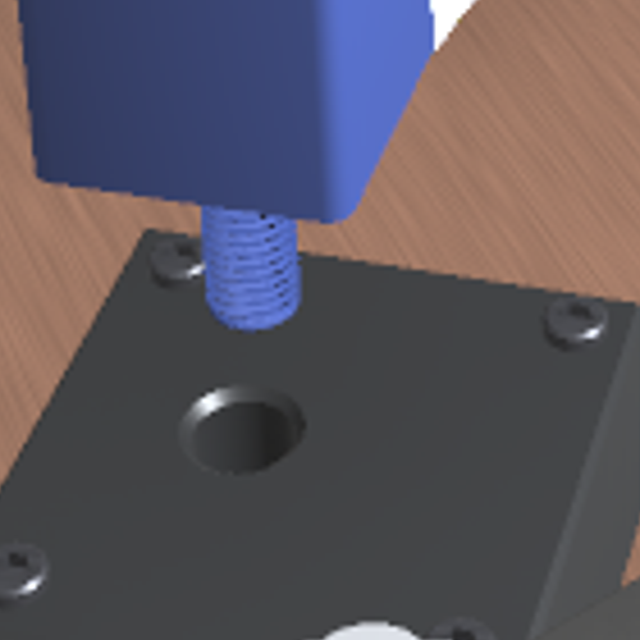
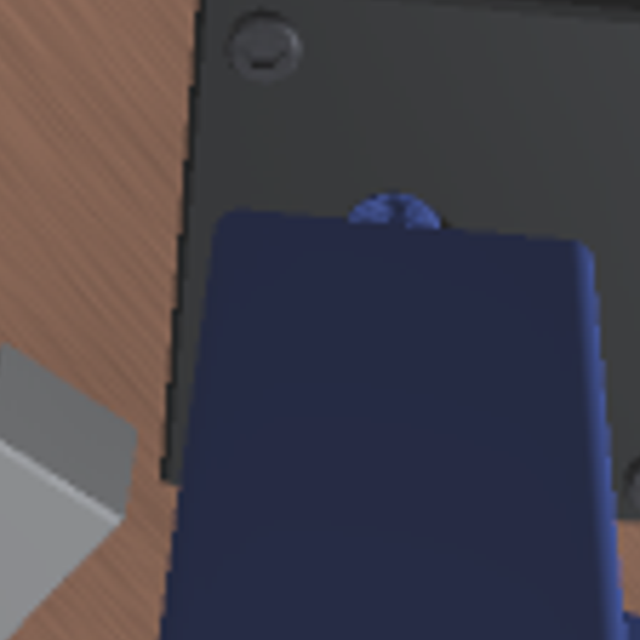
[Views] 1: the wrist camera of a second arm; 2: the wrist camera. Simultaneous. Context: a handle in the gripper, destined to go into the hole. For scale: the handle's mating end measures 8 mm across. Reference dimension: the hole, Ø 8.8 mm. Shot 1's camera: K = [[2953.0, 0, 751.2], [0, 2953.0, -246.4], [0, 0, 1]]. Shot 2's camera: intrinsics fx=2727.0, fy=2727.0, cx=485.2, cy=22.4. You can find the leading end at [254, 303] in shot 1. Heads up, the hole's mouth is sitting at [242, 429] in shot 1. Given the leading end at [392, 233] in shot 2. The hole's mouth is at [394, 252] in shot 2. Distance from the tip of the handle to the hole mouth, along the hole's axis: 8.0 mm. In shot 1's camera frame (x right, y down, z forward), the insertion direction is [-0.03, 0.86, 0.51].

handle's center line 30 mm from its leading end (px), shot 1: [235, 14]
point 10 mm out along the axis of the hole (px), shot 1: [235, 340]
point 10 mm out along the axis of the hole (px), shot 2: [393, 321]
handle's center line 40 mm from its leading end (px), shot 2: [382, 550]
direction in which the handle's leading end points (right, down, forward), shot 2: [-0.02, -0.44, 0.90]
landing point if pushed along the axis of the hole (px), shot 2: [393, 180]
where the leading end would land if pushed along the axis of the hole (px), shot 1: [259, 373]
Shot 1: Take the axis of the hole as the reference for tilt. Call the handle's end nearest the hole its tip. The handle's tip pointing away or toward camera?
toward
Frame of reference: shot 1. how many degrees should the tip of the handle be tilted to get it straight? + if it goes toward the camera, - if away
-2°
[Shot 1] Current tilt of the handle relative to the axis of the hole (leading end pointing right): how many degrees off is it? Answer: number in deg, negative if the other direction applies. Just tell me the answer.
0
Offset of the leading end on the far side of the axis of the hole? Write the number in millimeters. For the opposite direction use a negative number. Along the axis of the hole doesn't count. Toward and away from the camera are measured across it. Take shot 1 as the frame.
6.7
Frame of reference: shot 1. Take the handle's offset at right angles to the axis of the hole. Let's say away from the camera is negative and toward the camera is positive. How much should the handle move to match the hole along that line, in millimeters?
+6.7 mm
